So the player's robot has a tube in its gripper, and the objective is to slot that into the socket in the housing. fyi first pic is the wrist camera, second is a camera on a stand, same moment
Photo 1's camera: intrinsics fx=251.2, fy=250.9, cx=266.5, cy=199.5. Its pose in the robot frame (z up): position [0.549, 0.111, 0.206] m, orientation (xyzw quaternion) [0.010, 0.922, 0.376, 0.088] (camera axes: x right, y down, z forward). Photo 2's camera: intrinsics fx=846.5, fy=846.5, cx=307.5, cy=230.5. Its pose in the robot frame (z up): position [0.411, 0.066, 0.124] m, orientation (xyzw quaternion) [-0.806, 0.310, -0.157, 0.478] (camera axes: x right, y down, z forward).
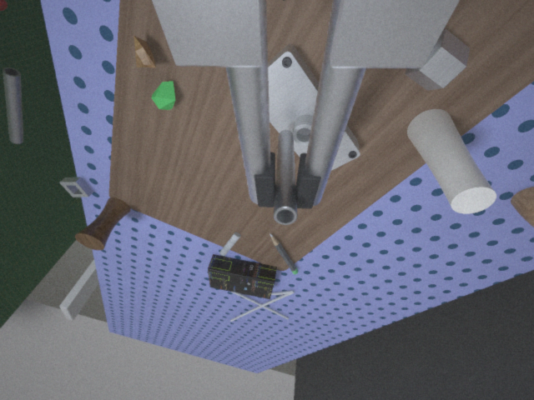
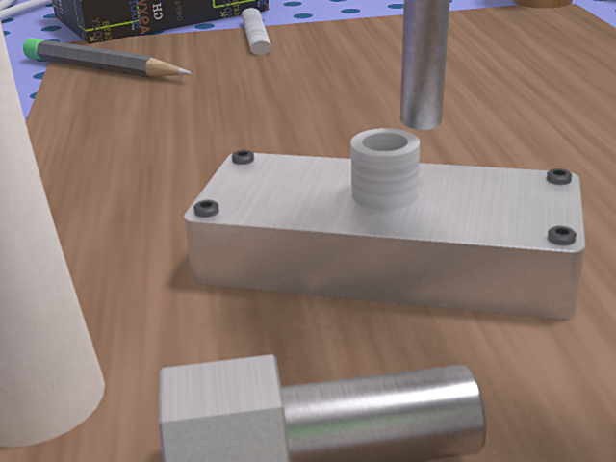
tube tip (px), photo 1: (285, 136)
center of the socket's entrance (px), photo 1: (304, 135)
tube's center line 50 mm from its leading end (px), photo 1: (285, 170)
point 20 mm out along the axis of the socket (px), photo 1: (302, 149)
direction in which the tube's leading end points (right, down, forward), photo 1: [0.06, -0.60, 0.79]
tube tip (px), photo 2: (421, 118)
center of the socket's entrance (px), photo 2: (385, 141)
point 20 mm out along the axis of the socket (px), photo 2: (385, 67)
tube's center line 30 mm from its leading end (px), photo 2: (426, 13)
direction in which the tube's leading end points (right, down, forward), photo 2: [0.04, 0.78, 0.62]
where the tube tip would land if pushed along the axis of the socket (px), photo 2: (420, 126)
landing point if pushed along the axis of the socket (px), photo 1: (286, 135)
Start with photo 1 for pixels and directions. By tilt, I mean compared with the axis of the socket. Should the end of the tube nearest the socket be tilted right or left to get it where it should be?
right
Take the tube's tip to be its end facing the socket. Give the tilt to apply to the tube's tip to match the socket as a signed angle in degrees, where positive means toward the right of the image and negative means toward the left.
+5°
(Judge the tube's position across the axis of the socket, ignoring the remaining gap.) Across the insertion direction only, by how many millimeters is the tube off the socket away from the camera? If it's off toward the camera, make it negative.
+2.0 mm
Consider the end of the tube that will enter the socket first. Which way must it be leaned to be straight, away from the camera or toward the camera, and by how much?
Toward the camera, 8°
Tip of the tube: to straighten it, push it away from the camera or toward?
Toward
